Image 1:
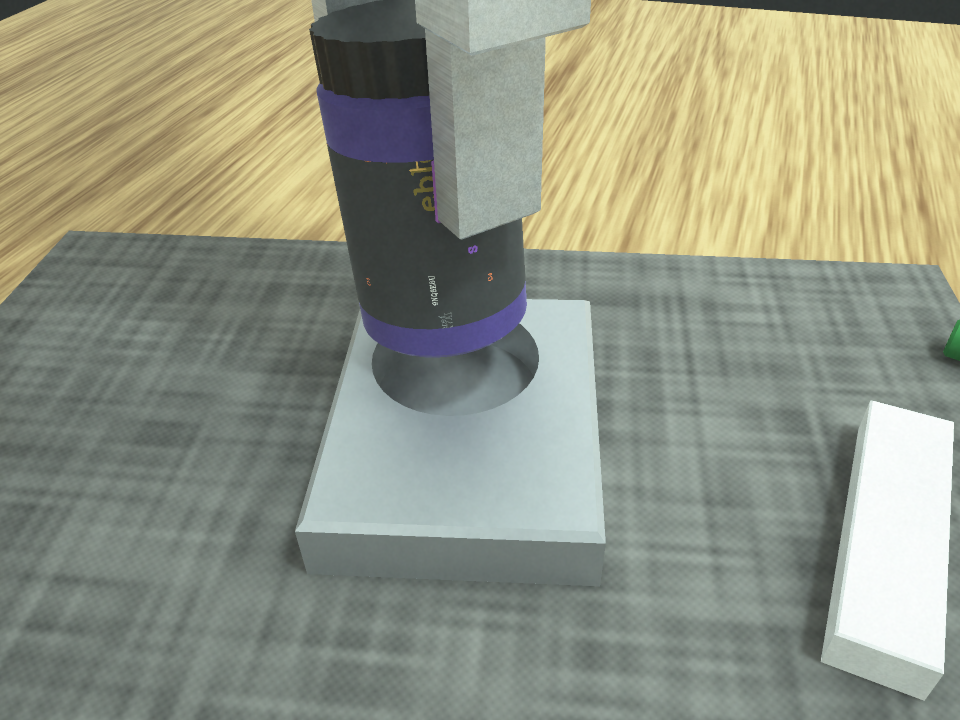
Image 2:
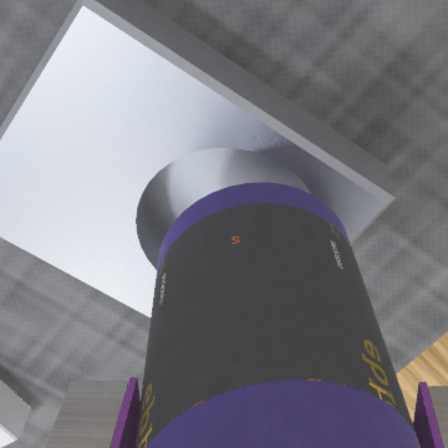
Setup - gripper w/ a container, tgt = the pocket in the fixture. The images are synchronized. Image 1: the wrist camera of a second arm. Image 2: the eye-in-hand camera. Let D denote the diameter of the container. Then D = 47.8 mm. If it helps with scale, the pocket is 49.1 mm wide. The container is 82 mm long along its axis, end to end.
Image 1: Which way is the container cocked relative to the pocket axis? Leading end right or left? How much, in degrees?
right, 3°

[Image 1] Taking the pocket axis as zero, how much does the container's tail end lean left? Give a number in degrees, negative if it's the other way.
3

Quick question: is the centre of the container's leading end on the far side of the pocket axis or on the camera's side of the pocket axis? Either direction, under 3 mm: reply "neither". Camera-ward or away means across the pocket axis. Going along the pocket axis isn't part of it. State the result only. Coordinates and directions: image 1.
far side

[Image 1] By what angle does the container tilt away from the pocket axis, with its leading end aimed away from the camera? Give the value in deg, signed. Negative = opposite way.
-6

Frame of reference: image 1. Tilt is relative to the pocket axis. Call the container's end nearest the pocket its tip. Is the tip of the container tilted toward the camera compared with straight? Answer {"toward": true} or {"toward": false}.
{"toward": true}
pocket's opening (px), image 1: (455,356)
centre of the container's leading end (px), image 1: (445,313)
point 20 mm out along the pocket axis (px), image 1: (452,301)
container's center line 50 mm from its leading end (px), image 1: (424,148)
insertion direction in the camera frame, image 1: [0.02, 0.75, 0.66]
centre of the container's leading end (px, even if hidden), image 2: (255,259)
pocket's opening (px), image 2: (228,228)
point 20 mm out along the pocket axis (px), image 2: (220,281)
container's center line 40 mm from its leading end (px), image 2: (270,400)
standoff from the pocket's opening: 10 mm
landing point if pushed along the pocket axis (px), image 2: (257,234)
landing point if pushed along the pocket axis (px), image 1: (447,340)

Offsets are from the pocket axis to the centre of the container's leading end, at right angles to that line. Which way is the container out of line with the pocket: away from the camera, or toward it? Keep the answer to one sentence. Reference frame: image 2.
It is out of line away from the camera.
